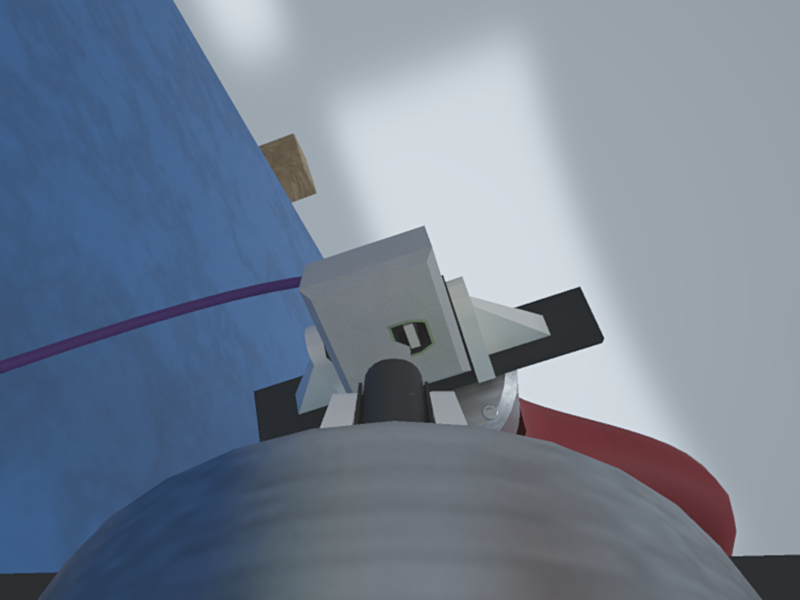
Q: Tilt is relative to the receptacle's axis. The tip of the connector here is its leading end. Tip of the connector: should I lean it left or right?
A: Left.
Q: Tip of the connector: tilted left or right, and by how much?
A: Right by 2°
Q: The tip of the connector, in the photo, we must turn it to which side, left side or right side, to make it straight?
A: left
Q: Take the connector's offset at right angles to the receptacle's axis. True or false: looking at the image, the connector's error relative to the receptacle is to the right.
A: False
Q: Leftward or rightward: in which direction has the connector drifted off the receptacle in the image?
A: Leftward
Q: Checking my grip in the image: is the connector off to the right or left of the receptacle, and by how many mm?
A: Left, 5.0 mm
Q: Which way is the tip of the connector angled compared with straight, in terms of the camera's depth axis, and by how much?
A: Away from the camera, 8°
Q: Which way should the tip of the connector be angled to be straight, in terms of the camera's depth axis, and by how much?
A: Toward the camera, 8°
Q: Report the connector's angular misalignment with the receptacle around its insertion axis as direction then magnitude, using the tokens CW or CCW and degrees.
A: CW 18
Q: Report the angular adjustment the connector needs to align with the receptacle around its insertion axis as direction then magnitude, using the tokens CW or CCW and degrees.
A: CCW 18
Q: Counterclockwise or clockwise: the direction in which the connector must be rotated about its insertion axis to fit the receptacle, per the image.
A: counterclockwise
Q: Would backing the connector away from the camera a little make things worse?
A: No
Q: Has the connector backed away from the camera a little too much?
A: No
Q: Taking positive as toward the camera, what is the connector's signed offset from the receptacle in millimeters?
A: +1.8 mm
